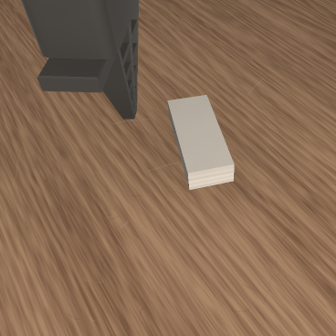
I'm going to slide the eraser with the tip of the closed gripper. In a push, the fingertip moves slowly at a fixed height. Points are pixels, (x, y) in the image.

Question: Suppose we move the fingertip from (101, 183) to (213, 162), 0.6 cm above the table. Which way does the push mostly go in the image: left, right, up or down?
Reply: right

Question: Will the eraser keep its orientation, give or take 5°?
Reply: No
